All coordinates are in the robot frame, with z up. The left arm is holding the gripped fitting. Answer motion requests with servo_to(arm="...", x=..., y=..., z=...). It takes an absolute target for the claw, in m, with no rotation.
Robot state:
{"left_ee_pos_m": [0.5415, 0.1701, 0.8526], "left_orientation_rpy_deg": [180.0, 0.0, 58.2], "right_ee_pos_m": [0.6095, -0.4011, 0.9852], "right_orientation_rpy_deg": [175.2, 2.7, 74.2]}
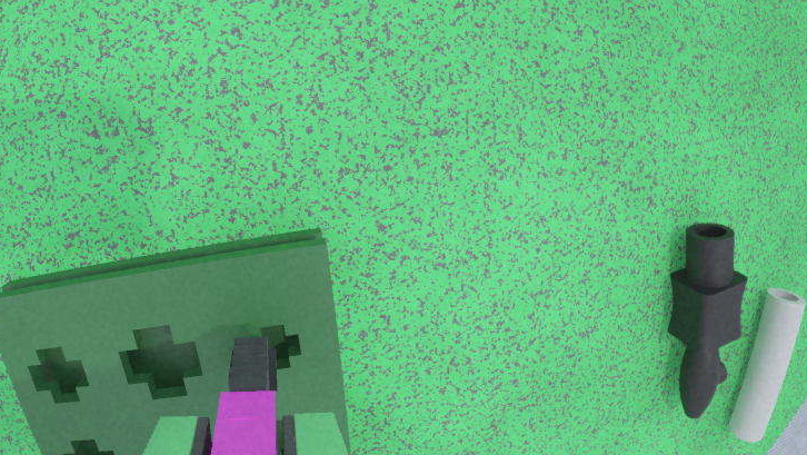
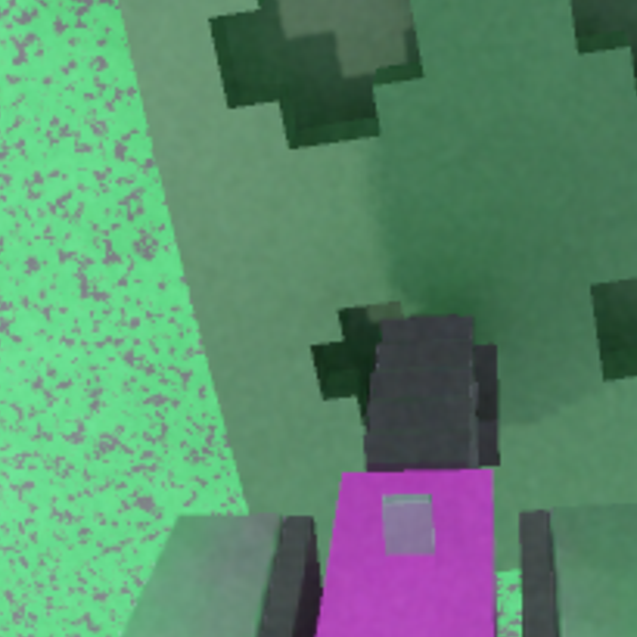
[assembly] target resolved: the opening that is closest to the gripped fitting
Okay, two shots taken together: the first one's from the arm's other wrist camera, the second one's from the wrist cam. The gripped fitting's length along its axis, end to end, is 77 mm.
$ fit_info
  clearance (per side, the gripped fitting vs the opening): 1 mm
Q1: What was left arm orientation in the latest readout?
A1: [180.0, 0.0, 58.2]
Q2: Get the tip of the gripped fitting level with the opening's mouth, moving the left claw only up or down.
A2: servo_to(arm="left", x=0.5415, y=0.1701, z=0.8496)
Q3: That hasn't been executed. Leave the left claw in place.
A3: servo_to(arm="left", x=0.5415, y=0.1701, z=0.8526)
